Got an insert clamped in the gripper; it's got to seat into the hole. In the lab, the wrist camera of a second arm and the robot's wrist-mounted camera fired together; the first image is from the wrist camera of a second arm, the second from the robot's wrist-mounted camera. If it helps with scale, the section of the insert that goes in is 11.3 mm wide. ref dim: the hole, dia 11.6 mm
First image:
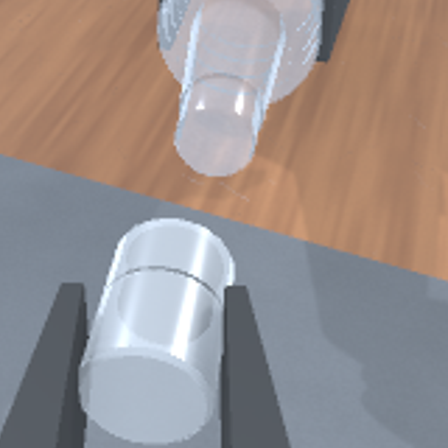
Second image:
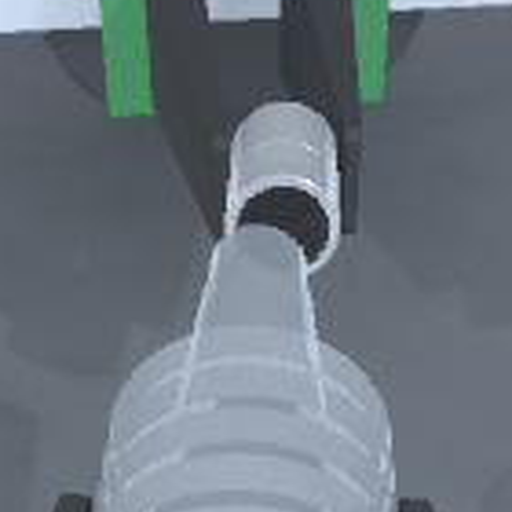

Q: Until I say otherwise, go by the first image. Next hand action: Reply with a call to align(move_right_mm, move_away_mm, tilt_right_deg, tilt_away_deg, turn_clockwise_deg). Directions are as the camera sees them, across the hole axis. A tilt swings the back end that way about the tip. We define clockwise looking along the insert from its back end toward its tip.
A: align(-1.6, 6.4, 0, 0, 0)
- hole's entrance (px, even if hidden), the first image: (174, 265)
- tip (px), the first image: (214, 143)
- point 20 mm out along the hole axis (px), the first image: (194, 179)
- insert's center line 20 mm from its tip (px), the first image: (229, 76)
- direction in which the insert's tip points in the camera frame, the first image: [-0.13, 0.68, -0.72]
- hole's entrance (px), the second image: (282, 231)
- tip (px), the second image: (258, 267)
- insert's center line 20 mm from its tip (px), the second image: (253, 362)
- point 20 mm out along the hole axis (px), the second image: (280, 311)
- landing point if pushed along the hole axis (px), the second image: (262, 188)
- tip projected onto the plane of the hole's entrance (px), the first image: (196, 229)
